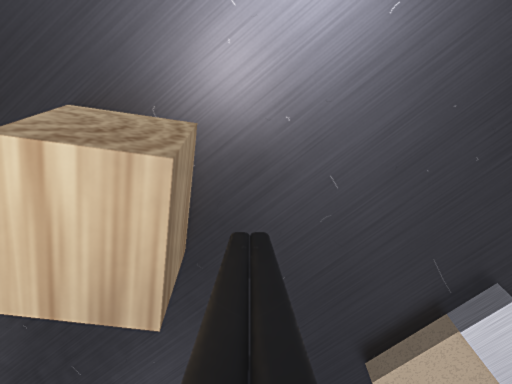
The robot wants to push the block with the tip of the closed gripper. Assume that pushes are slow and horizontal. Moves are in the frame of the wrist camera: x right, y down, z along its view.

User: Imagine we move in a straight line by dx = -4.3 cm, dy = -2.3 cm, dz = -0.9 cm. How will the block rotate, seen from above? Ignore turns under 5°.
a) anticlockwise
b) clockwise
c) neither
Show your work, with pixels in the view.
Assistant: The push goes from [249, 240] to [105, 166].
In the view, it goes mostly left.
The center of mass is at [109, 206]. Projected to the push's height, it's at [96, 221].
The push's line passes above the center of mass.
Pushing left, above the center of mass, turns it counterclockwise.
Answer: a

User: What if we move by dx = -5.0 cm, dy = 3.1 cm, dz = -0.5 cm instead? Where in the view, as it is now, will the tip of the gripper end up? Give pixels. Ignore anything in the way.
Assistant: [89, 342]

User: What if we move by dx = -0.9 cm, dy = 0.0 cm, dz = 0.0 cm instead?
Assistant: [222, 240]

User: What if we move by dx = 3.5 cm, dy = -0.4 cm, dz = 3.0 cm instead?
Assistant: [338, 221]

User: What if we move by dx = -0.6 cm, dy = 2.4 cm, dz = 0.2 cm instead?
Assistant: [230, 312]
